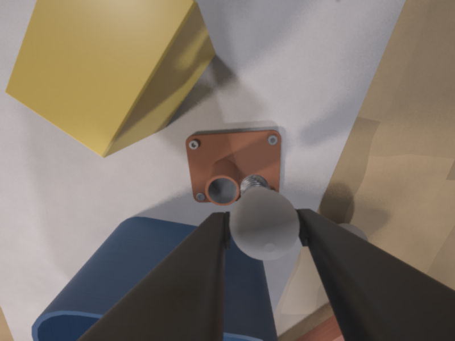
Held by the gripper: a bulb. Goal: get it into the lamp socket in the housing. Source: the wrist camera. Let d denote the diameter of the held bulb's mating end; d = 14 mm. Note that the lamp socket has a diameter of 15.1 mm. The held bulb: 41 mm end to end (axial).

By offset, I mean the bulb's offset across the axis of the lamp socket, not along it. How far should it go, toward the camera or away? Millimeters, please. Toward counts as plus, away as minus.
-2.6 mm

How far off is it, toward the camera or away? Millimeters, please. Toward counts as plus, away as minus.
+2.6 mm
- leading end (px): (254, 186)
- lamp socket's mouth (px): (222, 191)
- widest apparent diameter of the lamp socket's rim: 29 px
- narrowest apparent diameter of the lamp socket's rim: 26 px
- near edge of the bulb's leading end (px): (253, 174)
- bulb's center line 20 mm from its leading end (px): (259, 208)
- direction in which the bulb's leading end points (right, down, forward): [0.02, -0.36, 0.93]
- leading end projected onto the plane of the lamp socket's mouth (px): (253, 184)
